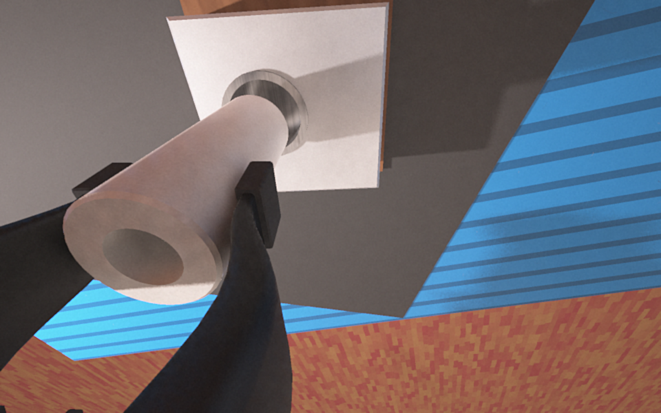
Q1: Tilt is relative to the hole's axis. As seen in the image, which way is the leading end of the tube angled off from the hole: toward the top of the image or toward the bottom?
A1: bottom

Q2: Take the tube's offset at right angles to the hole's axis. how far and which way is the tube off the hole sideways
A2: 2.8 mm left

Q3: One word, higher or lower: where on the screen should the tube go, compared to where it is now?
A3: higher

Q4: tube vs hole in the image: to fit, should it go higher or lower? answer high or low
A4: high
